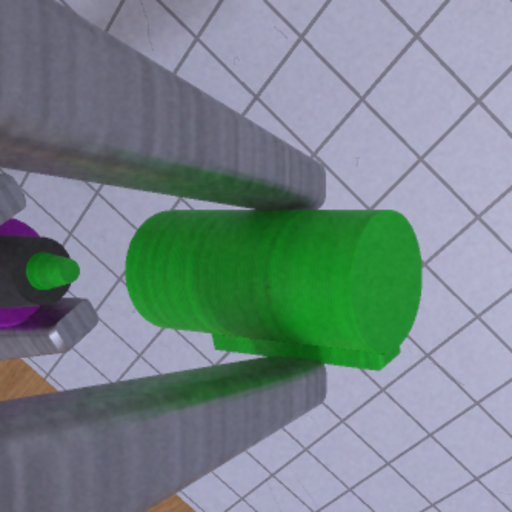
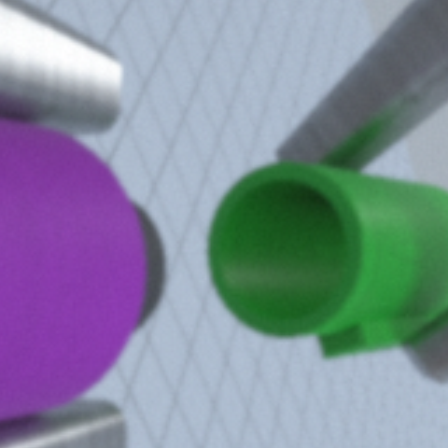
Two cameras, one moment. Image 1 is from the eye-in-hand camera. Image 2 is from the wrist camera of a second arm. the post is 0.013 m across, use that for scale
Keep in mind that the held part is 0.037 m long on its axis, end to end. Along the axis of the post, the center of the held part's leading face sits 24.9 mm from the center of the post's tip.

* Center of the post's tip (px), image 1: x=69, y=270
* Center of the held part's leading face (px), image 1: x=172, y=269
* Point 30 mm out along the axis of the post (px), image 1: x=210, y=268
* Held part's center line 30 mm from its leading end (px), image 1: x=341, y=279
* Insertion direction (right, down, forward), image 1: [-0.90, 0.00, 0.44]
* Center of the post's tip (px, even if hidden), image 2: x=140, y=266
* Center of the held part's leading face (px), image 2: x=281, y=250
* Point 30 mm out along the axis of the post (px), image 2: x=283, y=263
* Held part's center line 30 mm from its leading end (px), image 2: x=395, y=252
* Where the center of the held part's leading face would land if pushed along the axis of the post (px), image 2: x=161, y=249
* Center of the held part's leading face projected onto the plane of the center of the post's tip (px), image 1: x=57, y=271
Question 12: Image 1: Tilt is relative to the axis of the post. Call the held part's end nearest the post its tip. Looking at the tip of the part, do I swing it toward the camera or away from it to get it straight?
Toward
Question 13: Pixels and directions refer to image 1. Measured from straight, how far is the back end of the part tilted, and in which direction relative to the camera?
3°, toward the camera
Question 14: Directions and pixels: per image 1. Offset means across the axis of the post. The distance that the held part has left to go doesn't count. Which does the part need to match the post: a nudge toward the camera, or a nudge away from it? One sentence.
It needs a nudge away from the camera.
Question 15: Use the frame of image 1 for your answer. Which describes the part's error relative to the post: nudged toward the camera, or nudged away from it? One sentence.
It's nudged toward the camera.
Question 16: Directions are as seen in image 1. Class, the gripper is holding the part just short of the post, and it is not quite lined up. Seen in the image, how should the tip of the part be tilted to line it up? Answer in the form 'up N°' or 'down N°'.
down 3°
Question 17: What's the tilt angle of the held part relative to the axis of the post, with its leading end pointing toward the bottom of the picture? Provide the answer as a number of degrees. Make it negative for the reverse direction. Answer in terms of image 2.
-1
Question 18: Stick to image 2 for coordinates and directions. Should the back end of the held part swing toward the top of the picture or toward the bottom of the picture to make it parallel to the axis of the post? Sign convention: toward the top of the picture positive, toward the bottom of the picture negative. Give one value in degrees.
1
